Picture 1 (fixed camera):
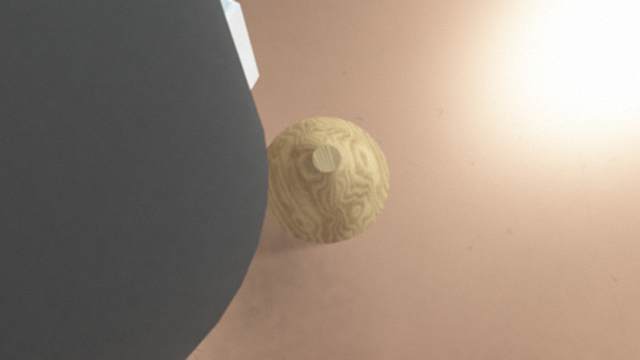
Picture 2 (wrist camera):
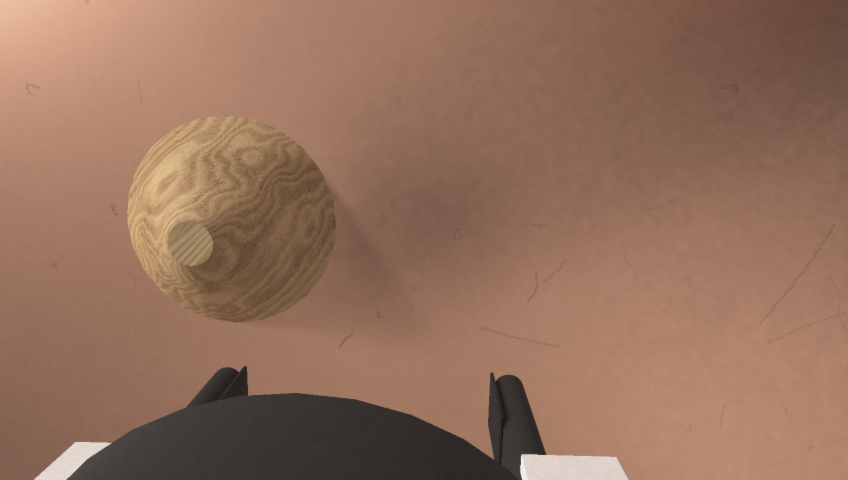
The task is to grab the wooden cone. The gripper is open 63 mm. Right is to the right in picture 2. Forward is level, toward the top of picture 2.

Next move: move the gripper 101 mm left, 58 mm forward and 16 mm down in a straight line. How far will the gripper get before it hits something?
All the way
